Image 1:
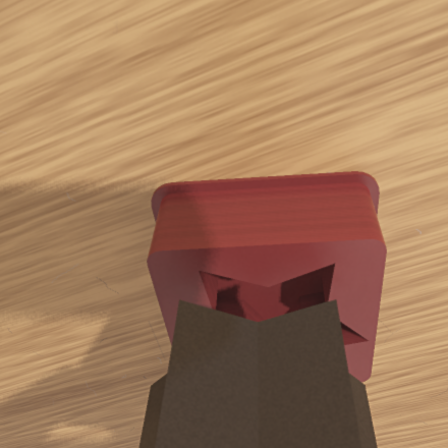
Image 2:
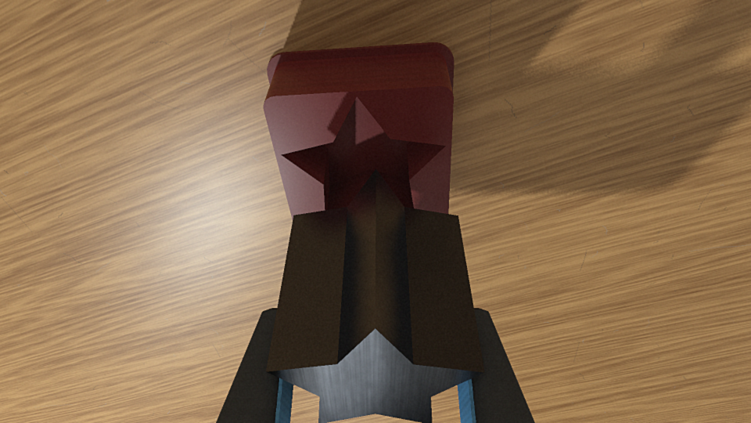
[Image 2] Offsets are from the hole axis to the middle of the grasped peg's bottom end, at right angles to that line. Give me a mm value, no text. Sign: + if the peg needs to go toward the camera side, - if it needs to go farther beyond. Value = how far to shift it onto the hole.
7.8

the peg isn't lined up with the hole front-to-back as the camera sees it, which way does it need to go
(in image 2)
forward, toward the camera

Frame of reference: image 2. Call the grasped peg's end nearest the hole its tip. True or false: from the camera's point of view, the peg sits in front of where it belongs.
False

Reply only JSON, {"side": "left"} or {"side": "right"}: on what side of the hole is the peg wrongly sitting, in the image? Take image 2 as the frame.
{"side": "right"}

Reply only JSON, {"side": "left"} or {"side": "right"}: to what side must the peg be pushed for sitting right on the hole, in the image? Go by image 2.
{"side": "left"}

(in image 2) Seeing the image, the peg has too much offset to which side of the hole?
The right

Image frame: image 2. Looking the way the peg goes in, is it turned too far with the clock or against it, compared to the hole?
With it

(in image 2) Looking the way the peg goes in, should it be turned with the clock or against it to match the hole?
Against it
